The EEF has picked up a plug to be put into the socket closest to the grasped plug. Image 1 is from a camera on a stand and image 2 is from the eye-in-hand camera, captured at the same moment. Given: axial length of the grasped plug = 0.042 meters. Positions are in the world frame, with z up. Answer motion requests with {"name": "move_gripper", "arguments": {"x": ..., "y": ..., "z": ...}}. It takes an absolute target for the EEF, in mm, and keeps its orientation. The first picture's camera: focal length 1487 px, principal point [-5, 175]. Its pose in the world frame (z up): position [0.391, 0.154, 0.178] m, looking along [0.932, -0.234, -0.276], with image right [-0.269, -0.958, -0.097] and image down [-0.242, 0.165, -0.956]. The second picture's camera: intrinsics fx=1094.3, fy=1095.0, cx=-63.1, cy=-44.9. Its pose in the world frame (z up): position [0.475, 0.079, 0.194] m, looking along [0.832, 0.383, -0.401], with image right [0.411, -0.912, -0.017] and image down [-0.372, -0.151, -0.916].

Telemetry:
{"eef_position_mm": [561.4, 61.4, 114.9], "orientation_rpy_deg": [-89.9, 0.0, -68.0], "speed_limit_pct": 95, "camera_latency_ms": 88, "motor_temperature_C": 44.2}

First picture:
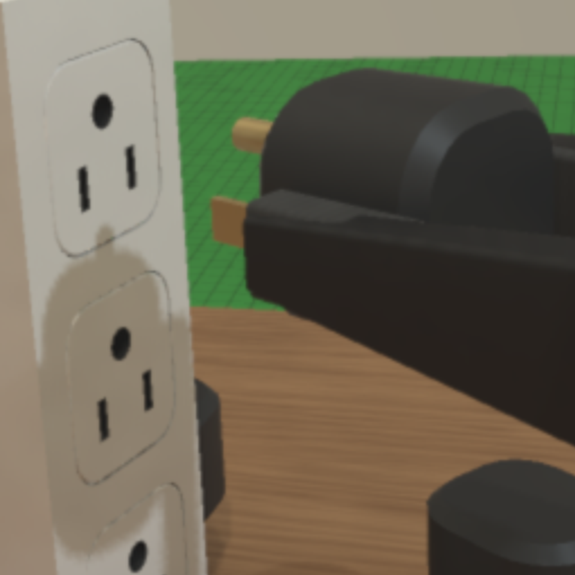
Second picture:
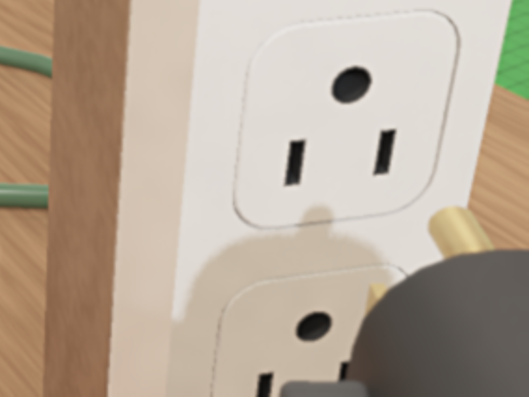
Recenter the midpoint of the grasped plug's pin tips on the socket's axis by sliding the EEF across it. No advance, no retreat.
{"name": "move_gripper", "arguments": {"x": 563.9, "y": 57.7, "z": 114.7}}
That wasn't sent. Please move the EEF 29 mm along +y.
{"name": "move_gripper", "arguments": {"x": 561.4, "y": 90.4, "z": 114.9}}
